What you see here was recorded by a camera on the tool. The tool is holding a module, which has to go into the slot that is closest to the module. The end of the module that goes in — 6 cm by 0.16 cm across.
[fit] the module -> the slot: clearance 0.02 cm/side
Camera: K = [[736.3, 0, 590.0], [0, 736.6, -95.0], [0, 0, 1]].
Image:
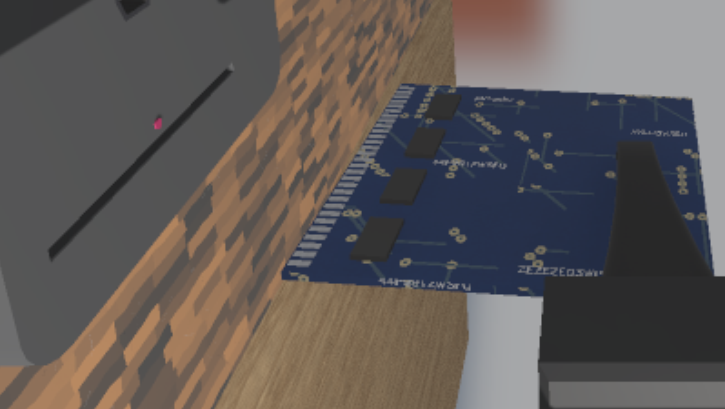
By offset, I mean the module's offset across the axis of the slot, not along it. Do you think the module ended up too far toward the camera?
No
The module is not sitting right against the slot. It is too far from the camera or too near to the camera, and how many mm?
Too far from the camera, by 5.1 mm.
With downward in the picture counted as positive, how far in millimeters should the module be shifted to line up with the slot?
-3.9 mm
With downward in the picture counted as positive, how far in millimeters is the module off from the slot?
+3.9 mm
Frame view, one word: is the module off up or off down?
down
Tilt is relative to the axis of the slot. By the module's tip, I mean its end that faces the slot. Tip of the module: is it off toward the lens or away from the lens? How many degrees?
Away from the lens, 3°
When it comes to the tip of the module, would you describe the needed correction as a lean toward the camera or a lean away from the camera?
Toward
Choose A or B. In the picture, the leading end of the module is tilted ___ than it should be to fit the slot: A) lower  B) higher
B
